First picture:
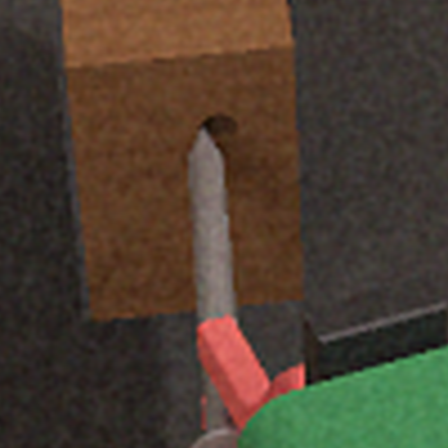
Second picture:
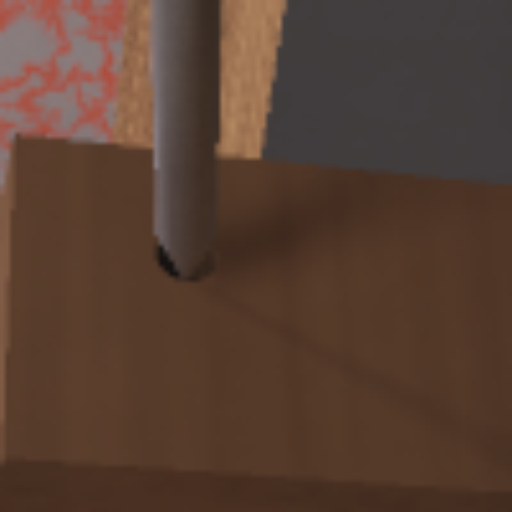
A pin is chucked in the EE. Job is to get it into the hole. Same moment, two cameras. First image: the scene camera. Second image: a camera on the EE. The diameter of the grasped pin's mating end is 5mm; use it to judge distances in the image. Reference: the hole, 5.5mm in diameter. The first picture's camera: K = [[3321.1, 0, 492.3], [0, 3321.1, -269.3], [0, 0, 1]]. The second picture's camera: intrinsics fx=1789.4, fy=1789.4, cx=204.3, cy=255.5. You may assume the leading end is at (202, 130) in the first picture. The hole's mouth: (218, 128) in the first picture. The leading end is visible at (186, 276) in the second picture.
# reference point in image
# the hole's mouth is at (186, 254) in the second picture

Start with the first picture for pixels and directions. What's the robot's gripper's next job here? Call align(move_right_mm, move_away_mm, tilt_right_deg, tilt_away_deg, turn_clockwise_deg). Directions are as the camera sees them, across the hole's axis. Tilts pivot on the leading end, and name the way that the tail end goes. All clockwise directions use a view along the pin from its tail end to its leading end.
align(2.4, 0.1, 1, 12, 0)
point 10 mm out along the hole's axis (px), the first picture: (224, 180)
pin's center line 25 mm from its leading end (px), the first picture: (211, 237)
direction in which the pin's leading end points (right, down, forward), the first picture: [-0.12, -0.48, 0.87]
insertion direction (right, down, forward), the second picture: [-0.21, 0.53, 0.82]
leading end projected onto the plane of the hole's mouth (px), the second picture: (186, 277)
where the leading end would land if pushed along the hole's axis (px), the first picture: (202, 129)
